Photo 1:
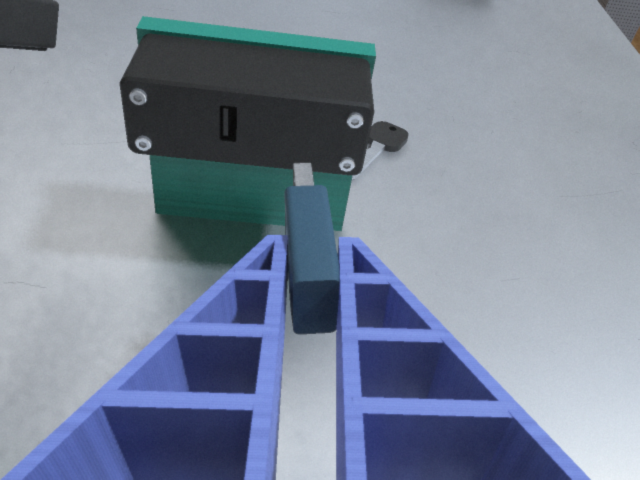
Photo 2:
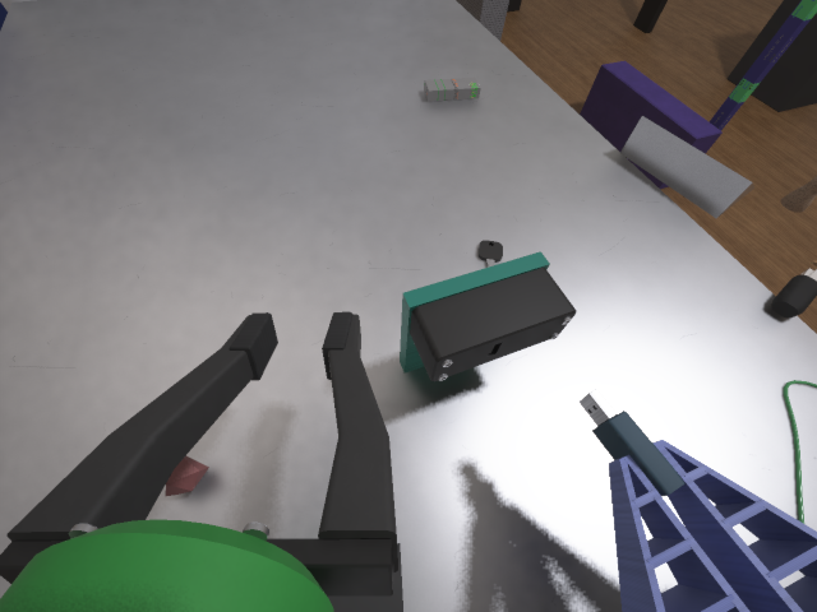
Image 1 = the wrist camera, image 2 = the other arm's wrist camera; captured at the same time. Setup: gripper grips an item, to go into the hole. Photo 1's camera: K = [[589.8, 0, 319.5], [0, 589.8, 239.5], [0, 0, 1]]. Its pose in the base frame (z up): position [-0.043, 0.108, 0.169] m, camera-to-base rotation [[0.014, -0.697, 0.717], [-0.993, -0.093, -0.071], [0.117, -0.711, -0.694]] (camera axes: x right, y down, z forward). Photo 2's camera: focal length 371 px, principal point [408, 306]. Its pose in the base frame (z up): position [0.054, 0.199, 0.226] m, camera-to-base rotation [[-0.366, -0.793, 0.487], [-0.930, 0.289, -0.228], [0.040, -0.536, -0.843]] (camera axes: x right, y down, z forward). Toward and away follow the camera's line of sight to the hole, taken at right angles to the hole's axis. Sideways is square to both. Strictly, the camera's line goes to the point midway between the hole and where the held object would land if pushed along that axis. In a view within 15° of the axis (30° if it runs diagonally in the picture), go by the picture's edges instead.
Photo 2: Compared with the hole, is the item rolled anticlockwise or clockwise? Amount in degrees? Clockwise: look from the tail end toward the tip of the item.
5° anticlockwise
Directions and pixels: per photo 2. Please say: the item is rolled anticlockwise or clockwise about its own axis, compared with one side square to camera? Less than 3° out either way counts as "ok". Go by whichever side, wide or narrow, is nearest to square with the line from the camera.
clockwise
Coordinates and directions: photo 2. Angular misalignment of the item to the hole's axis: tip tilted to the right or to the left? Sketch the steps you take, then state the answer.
Tip at [587, 395]
30 mm back along its center line: [640, 462]
If it were straight, that would be at [633, 466]
The difference has a component of 8.3 px to the right
At about 2.72 px/mm, that's 8.3 / 2.72 = 3.1 mm
Its tail end leans asin(3.1 / 30) = 6° that way, so its tip points to the left
So: left
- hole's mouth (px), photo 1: [228, 124]
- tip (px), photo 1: [301, 181]
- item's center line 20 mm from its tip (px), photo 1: [307, 236]
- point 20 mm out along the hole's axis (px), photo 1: [219, 163]
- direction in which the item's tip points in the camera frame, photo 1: [-0.09, -0.69, 0.72]
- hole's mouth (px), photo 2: [494, 349]
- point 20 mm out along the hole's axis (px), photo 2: [515, 387]
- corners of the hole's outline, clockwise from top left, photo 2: [492, 345], [502, 342], [495, 353], [486, 357]
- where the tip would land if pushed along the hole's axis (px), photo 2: [541, 326]
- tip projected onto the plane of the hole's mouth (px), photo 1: [306, 105]
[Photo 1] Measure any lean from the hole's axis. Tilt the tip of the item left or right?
Right
